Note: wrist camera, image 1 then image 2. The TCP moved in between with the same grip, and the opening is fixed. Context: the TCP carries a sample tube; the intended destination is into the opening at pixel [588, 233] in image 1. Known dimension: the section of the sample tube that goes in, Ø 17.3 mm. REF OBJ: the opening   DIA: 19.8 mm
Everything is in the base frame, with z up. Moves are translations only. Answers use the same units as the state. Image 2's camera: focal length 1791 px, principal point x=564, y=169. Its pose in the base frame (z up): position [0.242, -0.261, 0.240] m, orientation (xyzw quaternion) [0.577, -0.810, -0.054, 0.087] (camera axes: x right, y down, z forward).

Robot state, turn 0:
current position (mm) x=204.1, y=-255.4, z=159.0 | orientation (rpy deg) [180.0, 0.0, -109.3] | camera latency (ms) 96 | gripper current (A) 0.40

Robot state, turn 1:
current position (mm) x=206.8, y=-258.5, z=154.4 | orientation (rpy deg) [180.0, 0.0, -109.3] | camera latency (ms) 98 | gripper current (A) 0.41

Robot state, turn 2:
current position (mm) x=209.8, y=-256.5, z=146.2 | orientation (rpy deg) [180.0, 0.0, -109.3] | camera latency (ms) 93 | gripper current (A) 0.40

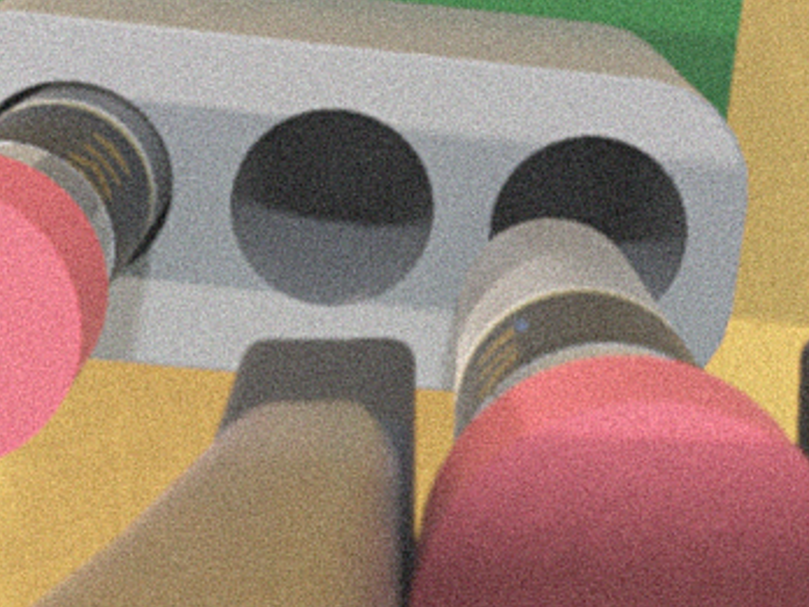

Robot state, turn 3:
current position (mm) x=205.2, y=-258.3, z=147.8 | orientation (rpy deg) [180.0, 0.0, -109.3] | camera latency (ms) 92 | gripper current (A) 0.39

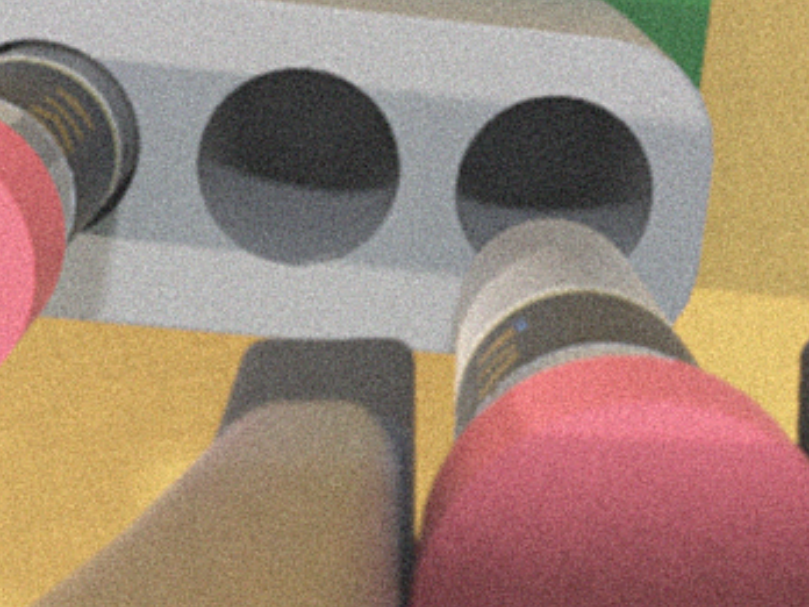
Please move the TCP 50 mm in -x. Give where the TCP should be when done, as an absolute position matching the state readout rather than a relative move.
x=155.2, y=-258.3, z=147.8
